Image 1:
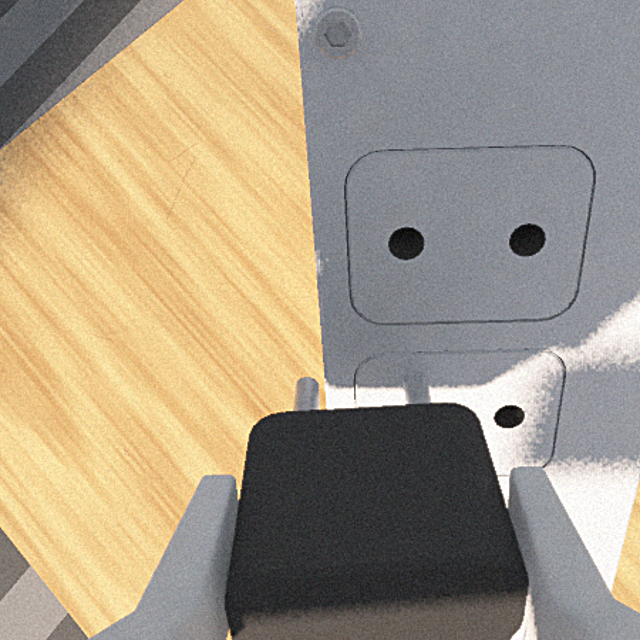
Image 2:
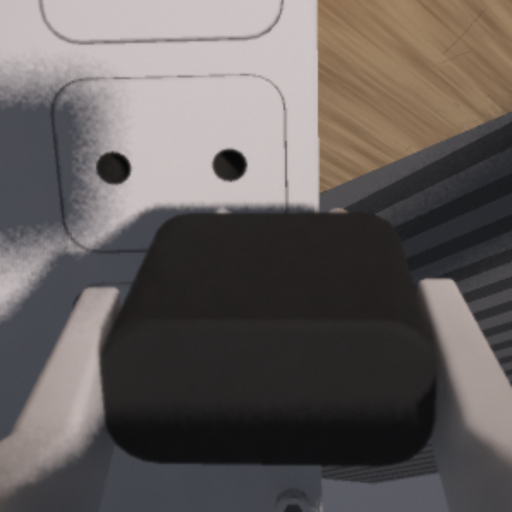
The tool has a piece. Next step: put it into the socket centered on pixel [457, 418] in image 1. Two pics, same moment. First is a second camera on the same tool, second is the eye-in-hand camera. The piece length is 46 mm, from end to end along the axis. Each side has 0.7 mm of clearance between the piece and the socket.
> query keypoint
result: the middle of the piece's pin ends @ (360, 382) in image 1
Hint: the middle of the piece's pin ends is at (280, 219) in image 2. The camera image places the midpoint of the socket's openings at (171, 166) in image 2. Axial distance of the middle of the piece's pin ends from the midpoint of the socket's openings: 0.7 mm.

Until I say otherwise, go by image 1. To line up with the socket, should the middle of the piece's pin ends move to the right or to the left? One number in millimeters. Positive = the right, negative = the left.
17

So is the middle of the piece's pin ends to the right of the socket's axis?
no

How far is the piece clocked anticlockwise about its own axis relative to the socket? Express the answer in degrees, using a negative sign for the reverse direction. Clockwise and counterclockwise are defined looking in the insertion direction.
0

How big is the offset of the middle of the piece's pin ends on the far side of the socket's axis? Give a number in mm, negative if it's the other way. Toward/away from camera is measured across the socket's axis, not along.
-11
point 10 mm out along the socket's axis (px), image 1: (464, 456)
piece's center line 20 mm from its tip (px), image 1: (367, 462)
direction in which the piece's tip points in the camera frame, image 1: [-0.06, -0.50, 0.86]
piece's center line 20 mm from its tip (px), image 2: (275, 278)
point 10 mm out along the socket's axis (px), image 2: (163, 189)
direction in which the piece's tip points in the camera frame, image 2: [0.05, -0.25, 0.97]
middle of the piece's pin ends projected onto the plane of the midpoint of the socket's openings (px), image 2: (280, 217)
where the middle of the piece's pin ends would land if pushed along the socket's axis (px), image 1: (361, 379)

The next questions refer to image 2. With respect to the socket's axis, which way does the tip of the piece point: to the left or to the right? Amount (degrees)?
3° right

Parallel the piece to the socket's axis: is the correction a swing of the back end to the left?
no
